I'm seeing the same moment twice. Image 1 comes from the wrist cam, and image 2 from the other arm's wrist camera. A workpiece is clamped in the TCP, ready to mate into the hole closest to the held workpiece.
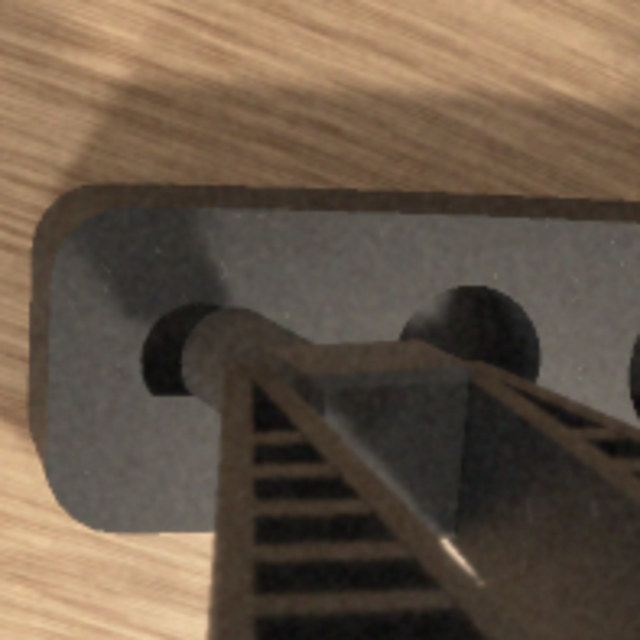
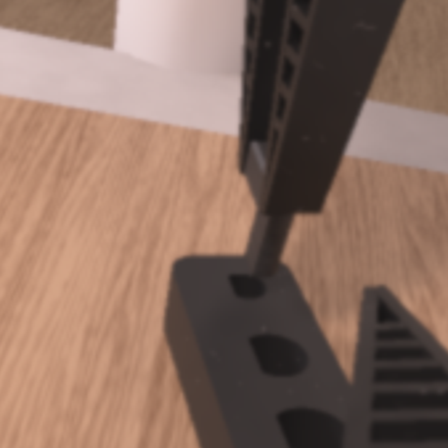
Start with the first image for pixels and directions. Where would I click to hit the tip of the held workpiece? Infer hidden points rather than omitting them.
(229, 358)
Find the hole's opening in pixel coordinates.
(198, 360)
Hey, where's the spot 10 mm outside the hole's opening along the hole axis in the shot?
(215, 381)
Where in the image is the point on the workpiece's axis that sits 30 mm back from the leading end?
(353, 437)
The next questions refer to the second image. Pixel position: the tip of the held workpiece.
(258, 265)
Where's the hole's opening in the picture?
(244, 286)
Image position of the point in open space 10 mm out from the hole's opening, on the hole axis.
(250, 257)
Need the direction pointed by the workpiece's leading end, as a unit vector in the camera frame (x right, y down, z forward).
[-0.16, 0.64, 0.75]
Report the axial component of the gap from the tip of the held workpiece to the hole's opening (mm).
8.4 mm
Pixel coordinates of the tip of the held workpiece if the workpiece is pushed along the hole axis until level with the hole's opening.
(253, 289)
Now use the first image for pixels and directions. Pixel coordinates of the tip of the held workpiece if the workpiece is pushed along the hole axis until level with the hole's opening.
(213, 341)
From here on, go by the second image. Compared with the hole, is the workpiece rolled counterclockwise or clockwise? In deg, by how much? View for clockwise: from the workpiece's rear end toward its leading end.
counterclockwise, 0.9°
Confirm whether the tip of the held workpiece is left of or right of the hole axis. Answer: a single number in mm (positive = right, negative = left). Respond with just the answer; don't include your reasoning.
2.6
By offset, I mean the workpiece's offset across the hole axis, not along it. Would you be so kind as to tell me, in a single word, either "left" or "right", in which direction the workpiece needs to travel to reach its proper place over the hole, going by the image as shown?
left
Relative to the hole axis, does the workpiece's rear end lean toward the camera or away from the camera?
toward
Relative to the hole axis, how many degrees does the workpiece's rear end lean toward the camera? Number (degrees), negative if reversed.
10.3
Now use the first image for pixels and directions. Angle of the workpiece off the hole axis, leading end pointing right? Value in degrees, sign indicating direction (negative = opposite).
-10.6
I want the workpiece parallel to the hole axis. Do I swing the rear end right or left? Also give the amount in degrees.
left, 10.6°
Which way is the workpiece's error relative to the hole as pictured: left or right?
Right
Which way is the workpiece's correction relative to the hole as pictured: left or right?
Left
